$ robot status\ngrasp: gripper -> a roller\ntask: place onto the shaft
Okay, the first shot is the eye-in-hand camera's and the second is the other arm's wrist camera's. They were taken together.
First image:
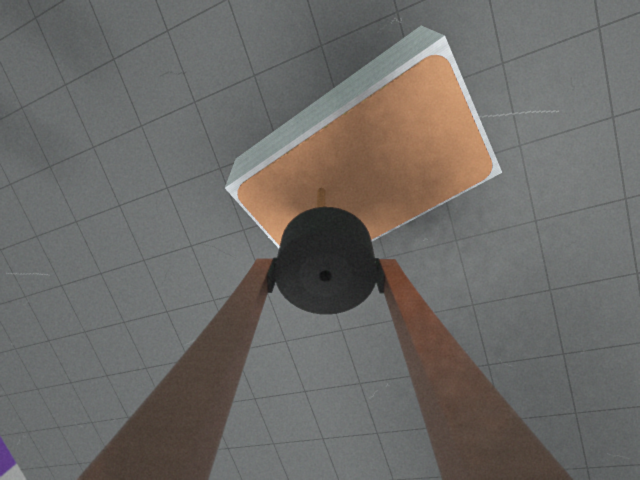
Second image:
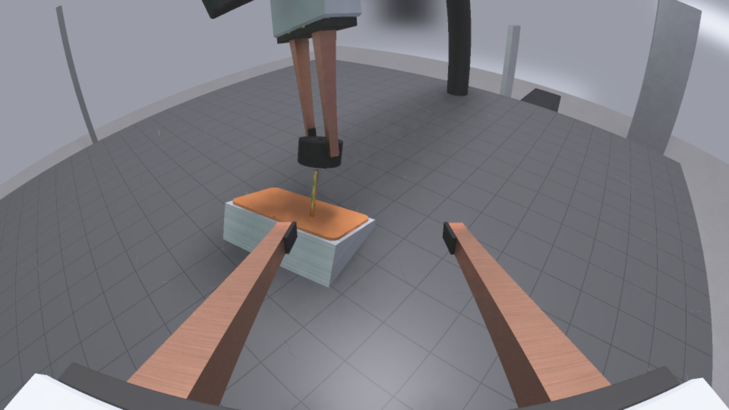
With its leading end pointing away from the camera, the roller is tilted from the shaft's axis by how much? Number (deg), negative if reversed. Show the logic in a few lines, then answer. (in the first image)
Leading end at (326, 246)
10 mm back along its center line: (325, 260)
If it were straight, that would be at (326, 261)
The difference has a component of 0.8 px toward the camera
At about 2.15 px/mm, that's 0.8 / 2.15 = 0.4 mm
Its tail end leans asin(0.4 / 10) = 2° that way, so its leading end points away from the camera
Answer: 2

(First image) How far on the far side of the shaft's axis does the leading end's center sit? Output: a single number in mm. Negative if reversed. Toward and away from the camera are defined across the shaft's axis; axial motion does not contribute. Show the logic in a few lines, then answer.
The first image: leading end at (326, 246), shaft at (320, 233)
The second image: leading end at (319, 163), shaft at (316, 170)
Let g be the gap along the axis, d the offset away from the first image's camera, and s the offset to the right in the first image
s ≈ 2.4 mm
In the first image it looks 5.1 mm out along the axis: 0.53 g + 0.85 d - 0.01 s = 5.1
In the second image it looks 6.0 mm out along the axis: 0.97 g + 0.09 d + 0.22 s = 6.0
Solving: g = 5.4 mm, d = 2.7 mm
Answer: 2.7

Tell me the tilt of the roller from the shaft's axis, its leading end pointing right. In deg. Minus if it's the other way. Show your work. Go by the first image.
Leading end at (326, 246)
10 mm back along its center line: (325, 260)
If it were straight, that would be at (326, 261)
The difference has a component of 0.1 px left
At about 2.68 px/mm, that's 0.1 / 2.68 = 0.0 mm
Its tail end leans asin(0.0 / 10) = 0° that way
Answer: 0
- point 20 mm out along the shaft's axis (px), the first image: (319, 263)
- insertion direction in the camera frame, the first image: [0.02, -0.54, 0.84]
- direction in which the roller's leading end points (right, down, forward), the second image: [-0.11, 0.93, 0.34]
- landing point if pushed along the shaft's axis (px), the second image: (318, 169)
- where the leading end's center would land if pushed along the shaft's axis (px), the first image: (326, 239)
